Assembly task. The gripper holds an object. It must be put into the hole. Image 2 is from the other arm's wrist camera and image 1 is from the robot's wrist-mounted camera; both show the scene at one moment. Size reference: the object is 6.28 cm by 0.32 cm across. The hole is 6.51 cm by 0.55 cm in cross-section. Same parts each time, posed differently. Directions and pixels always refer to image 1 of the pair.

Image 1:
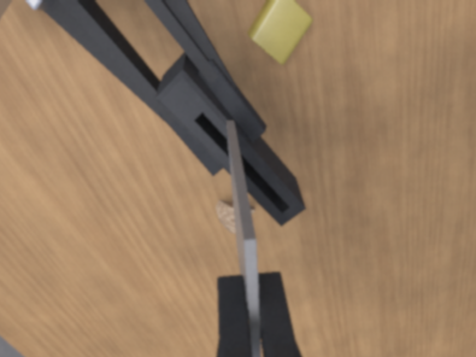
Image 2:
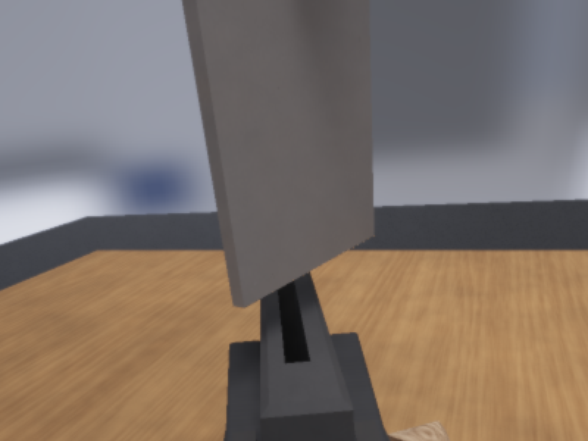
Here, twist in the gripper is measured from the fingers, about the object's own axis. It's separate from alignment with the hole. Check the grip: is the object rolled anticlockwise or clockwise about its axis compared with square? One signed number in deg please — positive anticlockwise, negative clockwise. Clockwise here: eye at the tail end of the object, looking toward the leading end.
0

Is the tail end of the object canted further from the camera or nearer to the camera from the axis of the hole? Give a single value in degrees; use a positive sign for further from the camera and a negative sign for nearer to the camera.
-1

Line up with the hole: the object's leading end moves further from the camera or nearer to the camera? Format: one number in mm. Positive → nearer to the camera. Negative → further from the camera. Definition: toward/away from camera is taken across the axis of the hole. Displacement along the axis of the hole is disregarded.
+4

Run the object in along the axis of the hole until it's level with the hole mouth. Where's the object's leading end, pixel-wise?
(234, 177)

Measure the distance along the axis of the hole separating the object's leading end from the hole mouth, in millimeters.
11 mm

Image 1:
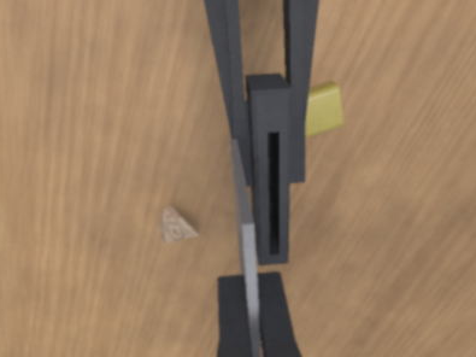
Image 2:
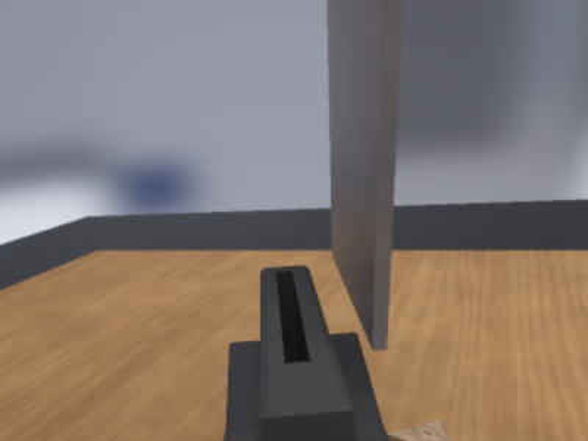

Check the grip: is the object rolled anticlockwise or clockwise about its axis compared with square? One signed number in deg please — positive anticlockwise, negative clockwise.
0

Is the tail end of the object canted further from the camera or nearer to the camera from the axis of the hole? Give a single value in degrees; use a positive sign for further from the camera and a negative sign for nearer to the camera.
-3

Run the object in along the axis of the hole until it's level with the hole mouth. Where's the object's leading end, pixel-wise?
(238, 204)

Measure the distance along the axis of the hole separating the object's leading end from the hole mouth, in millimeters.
2 mm

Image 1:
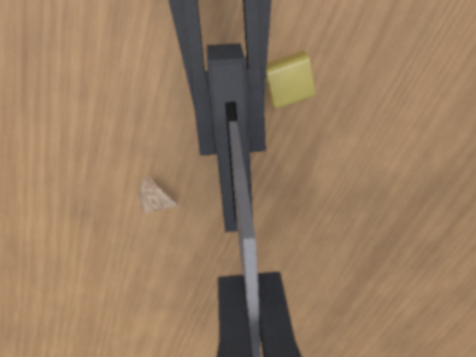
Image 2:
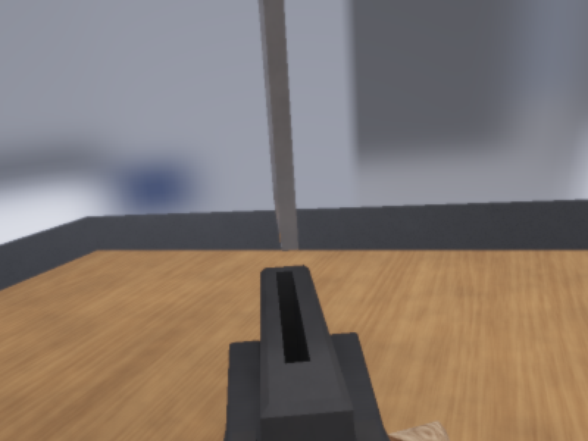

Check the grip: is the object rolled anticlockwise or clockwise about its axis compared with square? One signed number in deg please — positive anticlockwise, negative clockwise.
0

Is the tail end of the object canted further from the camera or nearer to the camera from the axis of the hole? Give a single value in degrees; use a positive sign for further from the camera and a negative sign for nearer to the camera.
0

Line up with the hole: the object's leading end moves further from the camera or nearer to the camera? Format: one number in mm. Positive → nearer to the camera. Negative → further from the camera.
0

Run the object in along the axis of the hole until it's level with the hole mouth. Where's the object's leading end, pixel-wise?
(235, 168)

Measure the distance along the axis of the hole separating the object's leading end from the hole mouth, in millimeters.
24 mm

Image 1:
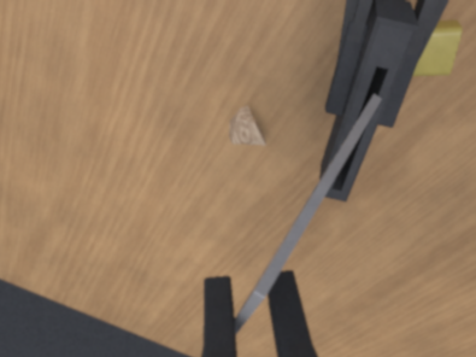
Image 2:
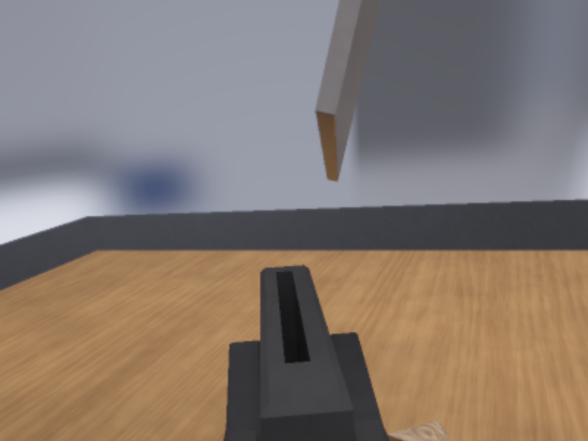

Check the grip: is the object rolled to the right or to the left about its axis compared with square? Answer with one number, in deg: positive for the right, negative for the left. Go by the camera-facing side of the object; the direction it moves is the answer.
+15

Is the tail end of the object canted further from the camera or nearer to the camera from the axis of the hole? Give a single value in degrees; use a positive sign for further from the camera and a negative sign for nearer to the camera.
+8

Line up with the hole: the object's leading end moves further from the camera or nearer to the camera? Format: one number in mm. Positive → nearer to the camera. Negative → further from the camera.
-12

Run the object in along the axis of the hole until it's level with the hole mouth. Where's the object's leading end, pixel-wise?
(341, 113)

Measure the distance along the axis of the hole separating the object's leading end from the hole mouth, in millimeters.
38 mm
